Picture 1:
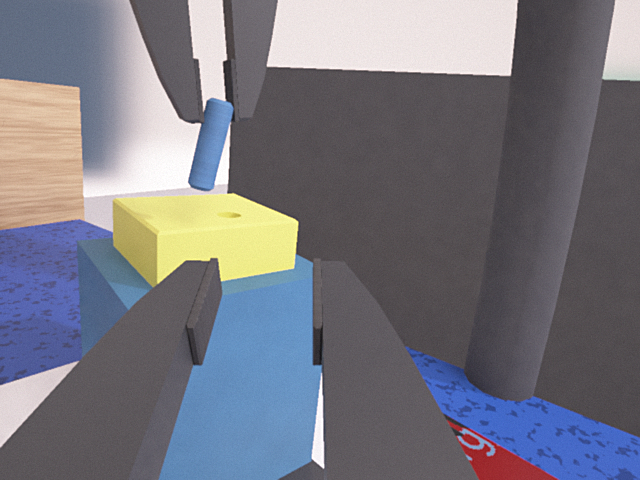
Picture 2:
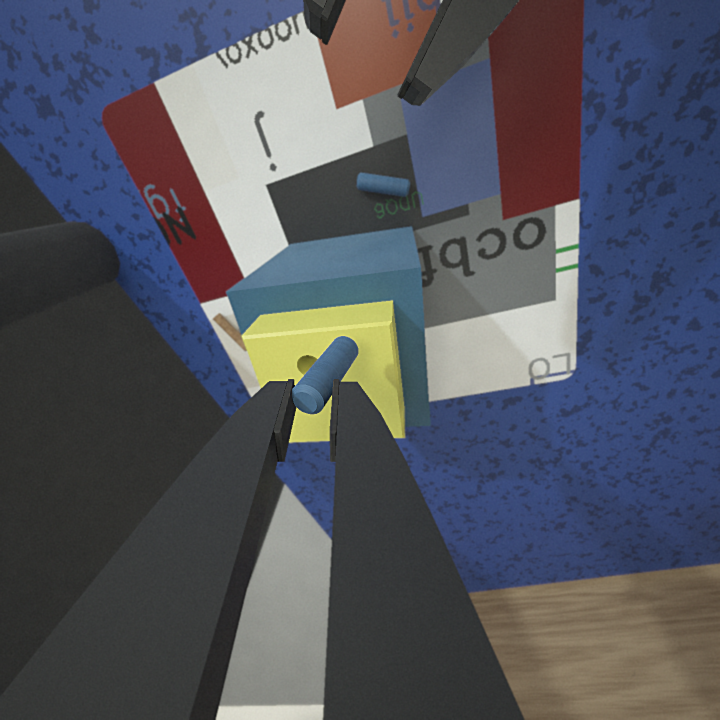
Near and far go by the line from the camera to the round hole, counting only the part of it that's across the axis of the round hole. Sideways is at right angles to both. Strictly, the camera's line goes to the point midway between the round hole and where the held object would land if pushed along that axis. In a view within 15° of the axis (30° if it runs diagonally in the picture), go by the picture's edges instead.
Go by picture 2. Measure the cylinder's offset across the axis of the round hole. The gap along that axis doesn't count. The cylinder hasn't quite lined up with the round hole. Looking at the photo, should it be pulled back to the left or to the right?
It should be pulled back to the left.
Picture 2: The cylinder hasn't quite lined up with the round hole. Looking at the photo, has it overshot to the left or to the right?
It has overshot to the right.
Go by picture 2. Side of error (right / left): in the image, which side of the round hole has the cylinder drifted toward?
Right
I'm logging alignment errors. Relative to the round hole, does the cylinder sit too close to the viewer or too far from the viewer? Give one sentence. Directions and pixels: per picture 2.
It sits too close to the viewer.
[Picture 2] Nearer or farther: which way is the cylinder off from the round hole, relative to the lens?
Nearer
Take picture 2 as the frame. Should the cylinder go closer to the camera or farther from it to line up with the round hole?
Farther
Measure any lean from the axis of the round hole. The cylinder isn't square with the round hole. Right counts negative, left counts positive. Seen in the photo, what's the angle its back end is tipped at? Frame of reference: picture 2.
11°
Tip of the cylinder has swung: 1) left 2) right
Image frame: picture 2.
2
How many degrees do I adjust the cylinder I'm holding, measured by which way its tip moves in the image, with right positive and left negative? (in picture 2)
-11°
